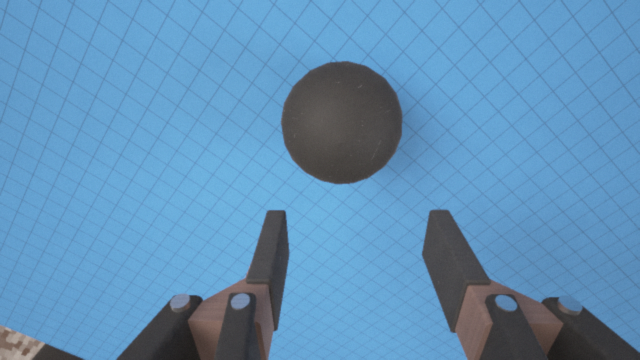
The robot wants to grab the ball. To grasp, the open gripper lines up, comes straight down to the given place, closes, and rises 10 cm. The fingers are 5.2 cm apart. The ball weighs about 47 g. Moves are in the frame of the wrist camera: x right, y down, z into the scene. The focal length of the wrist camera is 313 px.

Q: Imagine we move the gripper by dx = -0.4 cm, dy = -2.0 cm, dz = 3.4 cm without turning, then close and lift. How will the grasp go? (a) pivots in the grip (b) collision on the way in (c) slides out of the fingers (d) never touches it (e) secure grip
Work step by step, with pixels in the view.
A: Open fingertips: (286, 181) and (392, 180)
Their height above the table: 2.7 cm
Way in: clear.
The fingers overlap it by 1.8 cm from their tips.
They meet a corner or a slope.
That's too steep for friction to hold.
Answer: c

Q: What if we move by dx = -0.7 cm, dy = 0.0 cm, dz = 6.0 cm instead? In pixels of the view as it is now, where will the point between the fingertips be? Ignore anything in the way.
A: (331, 215)

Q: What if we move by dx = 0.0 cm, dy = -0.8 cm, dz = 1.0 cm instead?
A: (353, 210)

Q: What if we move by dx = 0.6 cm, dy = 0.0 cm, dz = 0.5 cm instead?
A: (369, 231)
